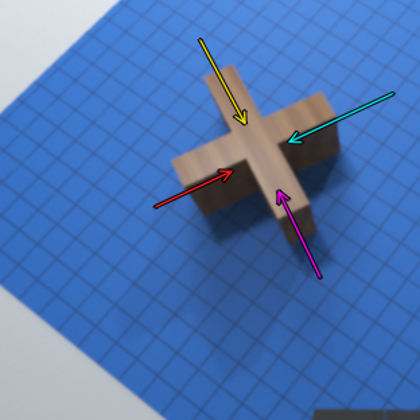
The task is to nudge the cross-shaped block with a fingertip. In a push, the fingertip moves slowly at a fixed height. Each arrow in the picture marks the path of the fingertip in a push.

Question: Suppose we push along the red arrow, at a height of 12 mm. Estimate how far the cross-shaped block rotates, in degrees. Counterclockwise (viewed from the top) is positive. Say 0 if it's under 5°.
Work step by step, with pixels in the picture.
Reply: The push goes from (155, 206) to (231, 171).
In the picture, it goes mostly right.
The center of mass is at (261, 155). Projected to the push's height, it's at (263, 160).
The push's line passes through the center of mass.
Pushing right, through the center of mass, slides it with almost no turn.
Answer: 0
